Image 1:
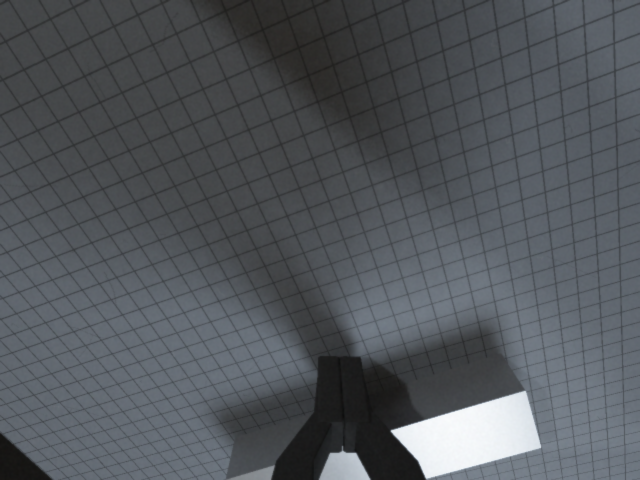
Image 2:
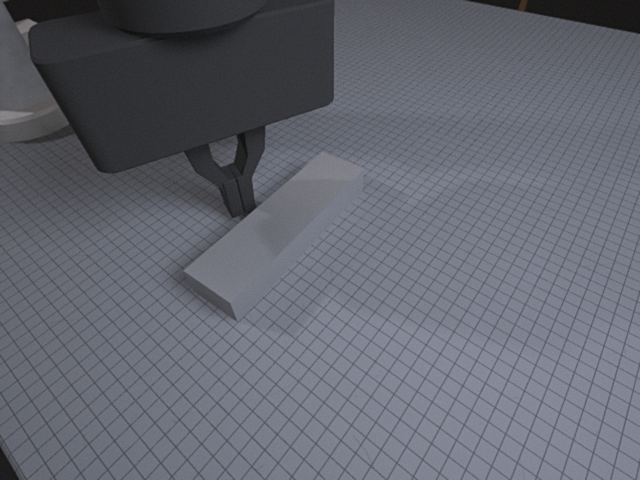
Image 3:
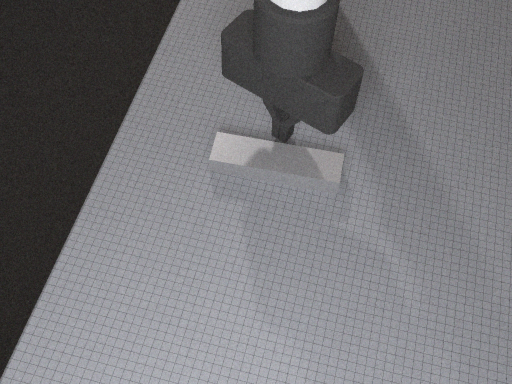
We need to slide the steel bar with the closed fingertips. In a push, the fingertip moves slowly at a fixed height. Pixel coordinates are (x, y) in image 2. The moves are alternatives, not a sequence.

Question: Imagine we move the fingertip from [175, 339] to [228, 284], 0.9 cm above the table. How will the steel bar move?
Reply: It slides along with almost no turn.

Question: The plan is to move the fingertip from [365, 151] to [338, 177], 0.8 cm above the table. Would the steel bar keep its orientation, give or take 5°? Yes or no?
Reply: Yes

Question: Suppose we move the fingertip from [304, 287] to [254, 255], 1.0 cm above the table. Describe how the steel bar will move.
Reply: It slides, and turns clockwise by about 20° (seen from above).
